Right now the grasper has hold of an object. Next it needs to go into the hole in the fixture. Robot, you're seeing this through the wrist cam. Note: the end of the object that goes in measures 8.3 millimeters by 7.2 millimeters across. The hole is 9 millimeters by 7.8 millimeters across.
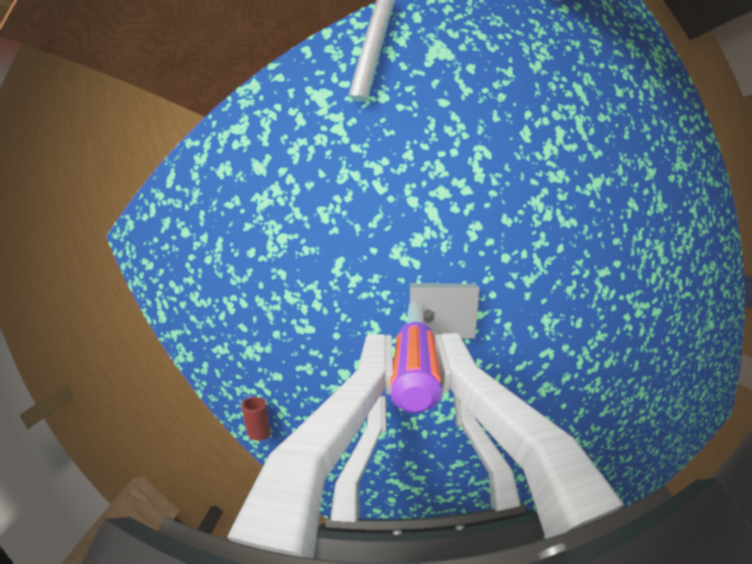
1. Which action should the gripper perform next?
Swing the object's tail end 3° right, pivoting on its leading end. Shift the object 0.006 m right and 0.008 m farther from the camera. Then push it straight in.
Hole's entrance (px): (428, 316)
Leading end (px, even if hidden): (415, 307)
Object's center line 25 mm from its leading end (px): (415, 321)
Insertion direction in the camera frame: [0.03, -0.17, 0.98]
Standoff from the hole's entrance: 0.000 m
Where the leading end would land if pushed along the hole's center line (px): (415, 306)
